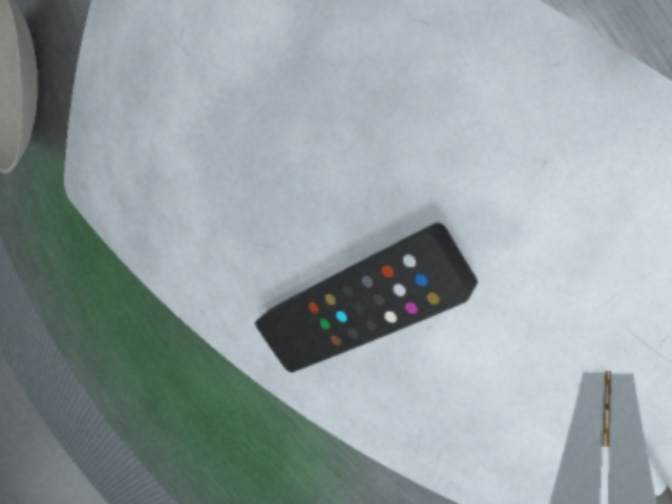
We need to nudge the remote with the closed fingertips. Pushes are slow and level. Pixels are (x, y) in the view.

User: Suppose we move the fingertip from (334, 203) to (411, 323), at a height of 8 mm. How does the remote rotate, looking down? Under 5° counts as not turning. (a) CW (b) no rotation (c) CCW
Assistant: a
